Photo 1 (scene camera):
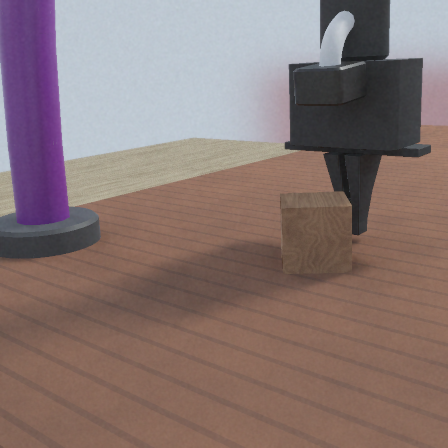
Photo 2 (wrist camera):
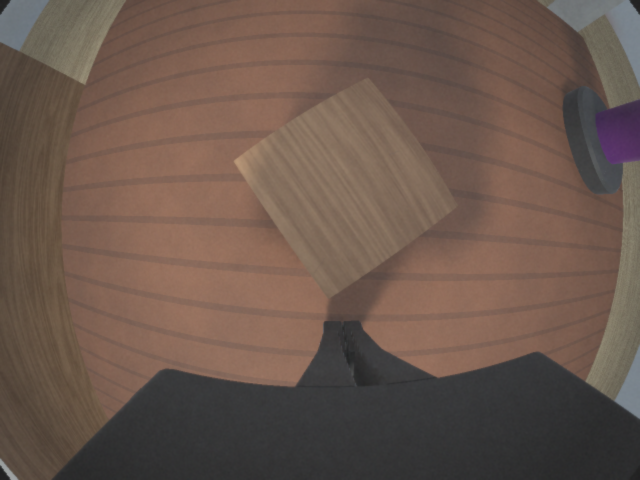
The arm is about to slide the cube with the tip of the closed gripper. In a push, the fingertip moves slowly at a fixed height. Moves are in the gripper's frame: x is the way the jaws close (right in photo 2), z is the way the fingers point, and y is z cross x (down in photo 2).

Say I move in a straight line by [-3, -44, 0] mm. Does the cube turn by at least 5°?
Yes

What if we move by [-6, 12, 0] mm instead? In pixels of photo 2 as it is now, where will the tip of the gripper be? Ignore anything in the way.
[328, 357]
